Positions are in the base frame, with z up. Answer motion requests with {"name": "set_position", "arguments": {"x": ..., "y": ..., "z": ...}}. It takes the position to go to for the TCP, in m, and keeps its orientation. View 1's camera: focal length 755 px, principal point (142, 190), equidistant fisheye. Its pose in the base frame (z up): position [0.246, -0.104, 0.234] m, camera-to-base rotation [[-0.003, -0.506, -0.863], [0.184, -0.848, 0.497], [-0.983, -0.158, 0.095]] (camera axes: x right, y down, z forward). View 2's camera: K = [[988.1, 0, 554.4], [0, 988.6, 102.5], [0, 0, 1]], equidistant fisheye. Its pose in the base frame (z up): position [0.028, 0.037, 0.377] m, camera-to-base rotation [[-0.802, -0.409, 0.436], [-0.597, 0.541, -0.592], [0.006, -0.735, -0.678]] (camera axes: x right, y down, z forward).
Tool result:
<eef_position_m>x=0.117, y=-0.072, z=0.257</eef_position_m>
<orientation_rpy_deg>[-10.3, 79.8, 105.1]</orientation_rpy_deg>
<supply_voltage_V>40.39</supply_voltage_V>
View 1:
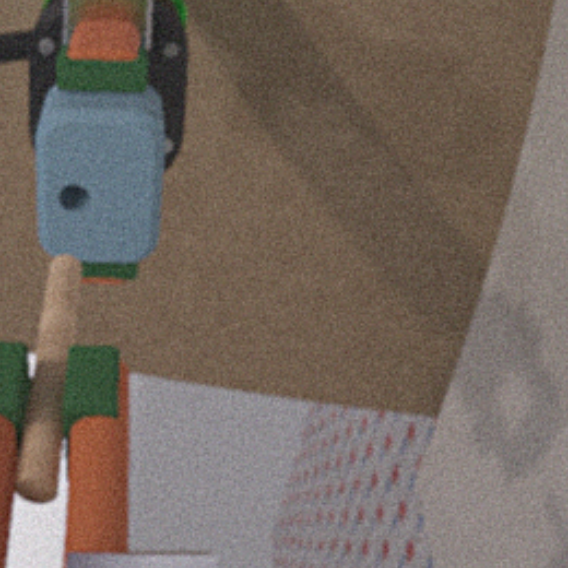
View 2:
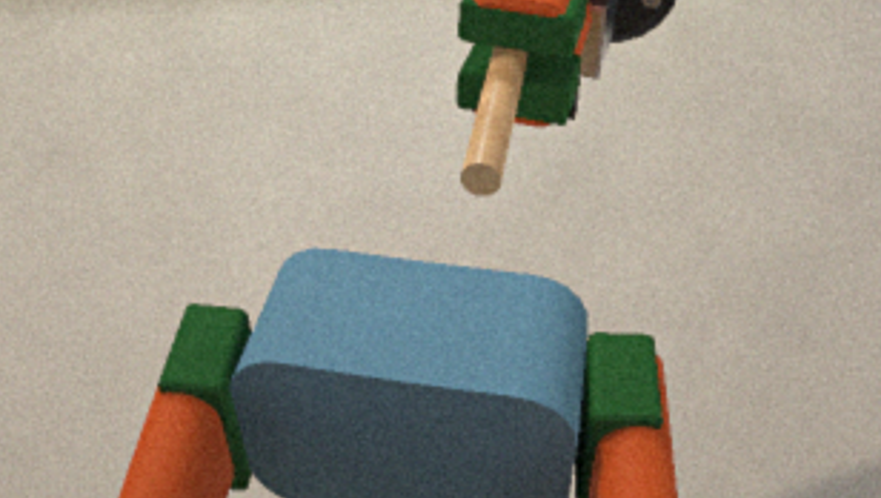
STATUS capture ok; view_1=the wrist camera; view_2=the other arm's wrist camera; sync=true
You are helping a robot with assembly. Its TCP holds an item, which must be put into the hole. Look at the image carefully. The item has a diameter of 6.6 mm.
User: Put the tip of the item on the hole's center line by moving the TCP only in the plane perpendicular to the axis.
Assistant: {"name": "set_position", "arguments": {"x": 0.118, "y": -0.071, "z": 0.257}}
